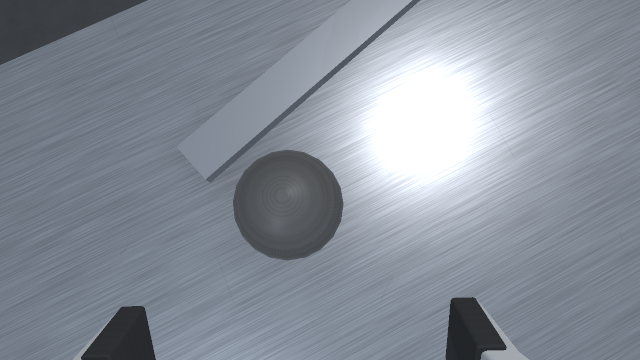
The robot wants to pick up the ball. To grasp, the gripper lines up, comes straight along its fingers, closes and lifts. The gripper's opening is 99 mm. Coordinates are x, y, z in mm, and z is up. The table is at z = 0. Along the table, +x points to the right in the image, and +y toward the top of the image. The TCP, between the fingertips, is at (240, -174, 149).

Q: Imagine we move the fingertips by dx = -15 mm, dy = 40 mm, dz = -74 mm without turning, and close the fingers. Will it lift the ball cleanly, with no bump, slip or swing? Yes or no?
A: No
